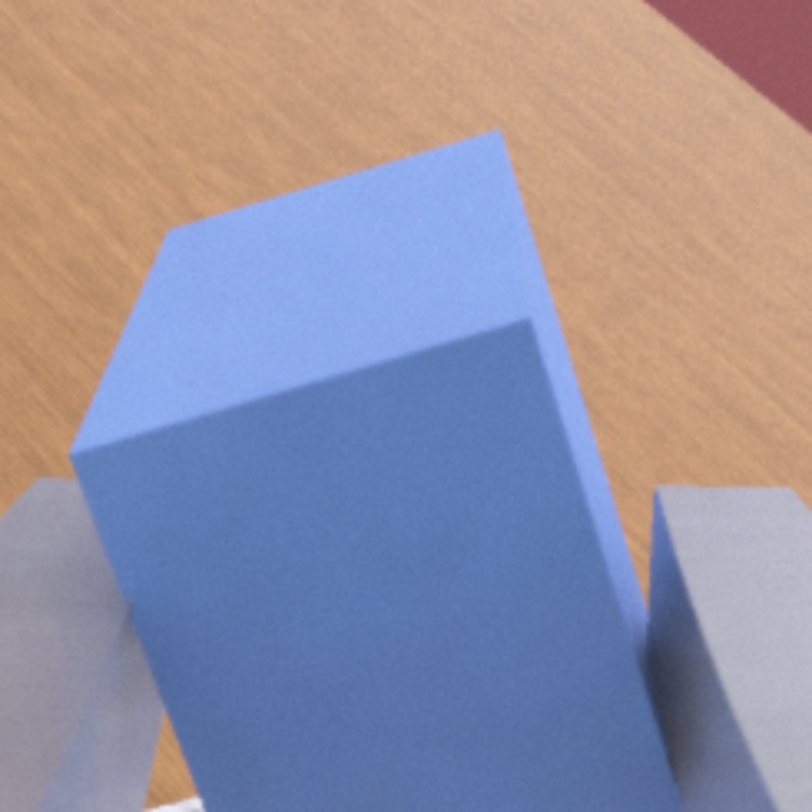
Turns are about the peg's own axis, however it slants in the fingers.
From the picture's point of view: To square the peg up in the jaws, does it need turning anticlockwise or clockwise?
Clockwise
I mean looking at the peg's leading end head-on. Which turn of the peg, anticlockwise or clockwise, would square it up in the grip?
Anticlockwise
